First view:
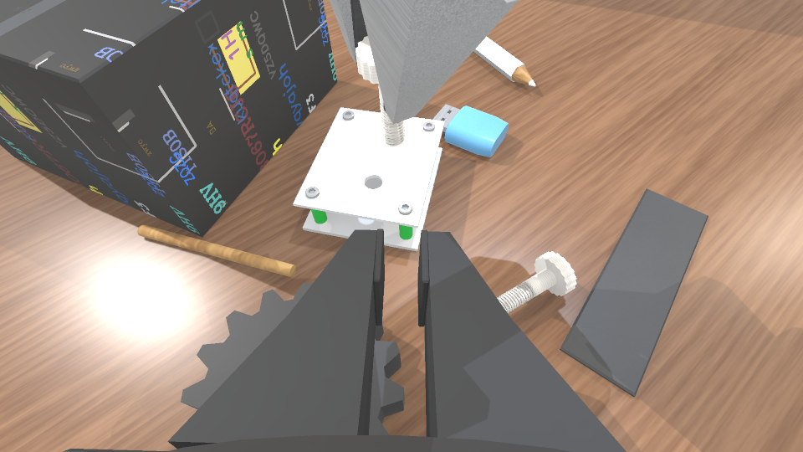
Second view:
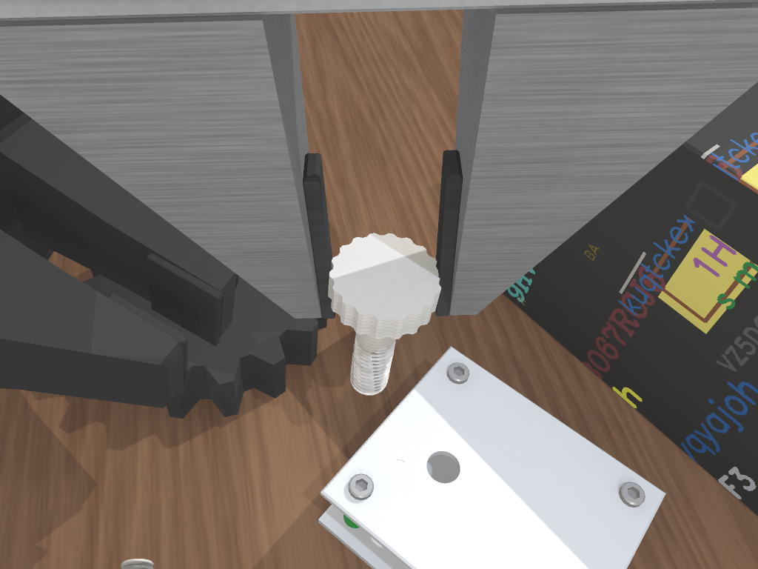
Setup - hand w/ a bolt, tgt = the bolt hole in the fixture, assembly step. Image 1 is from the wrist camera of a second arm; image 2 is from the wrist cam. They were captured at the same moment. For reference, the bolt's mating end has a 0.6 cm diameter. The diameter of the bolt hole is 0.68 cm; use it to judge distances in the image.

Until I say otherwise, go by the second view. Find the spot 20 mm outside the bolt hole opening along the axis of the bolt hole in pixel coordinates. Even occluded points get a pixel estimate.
[462, 419]
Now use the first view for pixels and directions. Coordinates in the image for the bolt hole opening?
[373, 181]
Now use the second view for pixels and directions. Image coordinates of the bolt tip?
[368, 379]
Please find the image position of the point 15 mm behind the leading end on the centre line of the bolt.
[377, 324]
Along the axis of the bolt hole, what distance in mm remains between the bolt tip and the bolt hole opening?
34.6 mm
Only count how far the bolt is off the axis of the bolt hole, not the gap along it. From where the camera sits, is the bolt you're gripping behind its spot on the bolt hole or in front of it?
In front
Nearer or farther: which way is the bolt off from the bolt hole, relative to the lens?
Nearer
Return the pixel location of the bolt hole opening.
[443, 466]
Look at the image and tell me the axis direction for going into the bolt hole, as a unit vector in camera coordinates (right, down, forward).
[-0.10, 0.62, 0.77]
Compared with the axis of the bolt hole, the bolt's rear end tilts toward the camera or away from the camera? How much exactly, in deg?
0°
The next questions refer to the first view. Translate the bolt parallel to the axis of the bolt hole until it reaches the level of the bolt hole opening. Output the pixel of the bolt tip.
[398, 216]
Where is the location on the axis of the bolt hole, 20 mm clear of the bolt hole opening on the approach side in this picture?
[368, 140]
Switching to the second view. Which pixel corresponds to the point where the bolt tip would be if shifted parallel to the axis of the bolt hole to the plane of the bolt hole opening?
[353, 470]
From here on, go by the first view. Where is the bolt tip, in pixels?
[393, 139]
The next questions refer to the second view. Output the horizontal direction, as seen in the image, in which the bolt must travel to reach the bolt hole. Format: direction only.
right
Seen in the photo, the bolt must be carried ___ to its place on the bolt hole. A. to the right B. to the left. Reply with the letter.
A
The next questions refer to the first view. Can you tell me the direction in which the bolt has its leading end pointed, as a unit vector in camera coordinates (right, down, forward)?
[0.03, 0.57, 0.82]
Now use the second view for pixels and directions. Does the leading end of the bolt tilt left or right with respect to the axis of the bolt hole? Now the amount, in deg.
0°
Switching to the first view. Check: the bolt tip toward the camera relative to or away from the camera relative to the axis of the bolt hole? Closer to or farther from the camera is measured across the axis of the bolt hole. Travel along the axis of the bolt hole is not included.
Toward
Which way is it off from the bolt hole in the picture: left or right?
Right
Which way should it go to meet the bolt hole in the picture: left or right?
Left
